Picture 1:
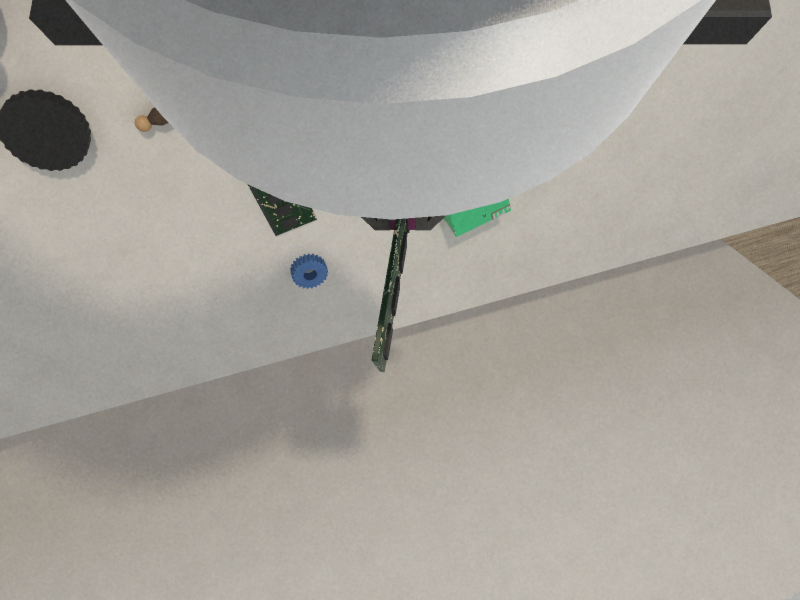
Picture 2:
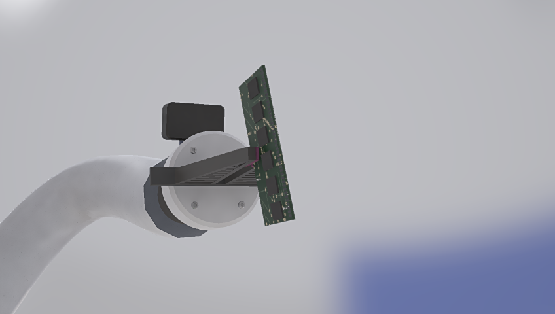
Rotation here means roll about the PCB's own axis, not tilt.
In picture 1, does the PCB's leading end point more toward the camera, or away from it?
away
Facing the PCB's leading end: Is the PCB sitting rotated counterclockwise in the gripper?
yes
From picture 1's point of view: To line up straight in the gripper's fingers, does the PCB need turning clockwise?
no
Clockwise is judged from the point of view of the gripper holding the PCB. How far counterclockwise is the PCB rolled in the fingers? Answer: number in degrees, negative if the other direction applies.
-9
